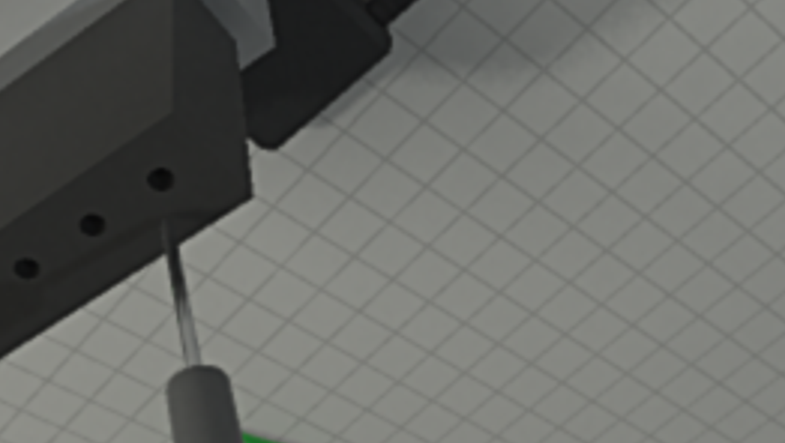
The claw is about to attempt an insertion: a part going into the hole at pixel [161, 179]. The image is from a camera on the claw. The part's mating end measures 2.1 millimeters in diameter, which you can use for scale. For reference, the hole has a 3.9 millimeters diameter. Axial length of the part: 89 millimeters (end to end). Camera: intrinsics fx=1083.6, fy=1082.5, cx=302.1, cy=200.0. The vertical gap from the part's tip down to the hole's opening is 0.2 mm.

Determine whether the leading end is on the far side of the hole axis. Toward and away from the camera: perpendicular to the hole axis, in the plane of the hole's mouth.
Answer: Yes

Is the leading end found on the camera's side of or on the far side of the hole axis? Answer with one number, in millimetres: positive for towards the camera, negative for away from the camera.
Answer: -6

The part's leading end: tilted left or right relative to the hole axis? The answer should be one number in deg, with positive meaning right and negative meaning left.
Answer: -7

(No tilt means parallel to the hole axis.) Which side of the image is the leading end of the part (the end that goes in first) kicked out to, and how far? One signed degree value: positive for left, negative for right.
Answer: 7°

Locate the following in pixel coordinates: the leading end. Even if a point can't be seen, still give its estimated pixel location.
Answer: (165, 215)

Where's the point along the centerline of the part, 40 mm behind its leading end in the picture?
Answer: (205, 428)

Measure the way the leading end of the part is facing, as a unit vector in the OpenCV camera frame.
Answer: [-0.21, -0.59, 0.78]

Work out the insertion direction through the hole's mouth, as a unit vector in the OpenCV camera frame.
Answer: [-0.10, -0.58, 0.81]

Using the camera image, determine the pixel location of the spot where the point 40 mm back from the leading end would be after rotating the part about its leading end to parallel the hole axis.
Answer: (165, 426)

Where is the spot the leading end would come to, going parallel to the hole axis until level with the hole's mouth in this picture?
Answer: (165, 215)

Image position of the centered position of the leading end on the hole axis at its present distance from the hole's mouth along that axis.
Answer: (161, 180)
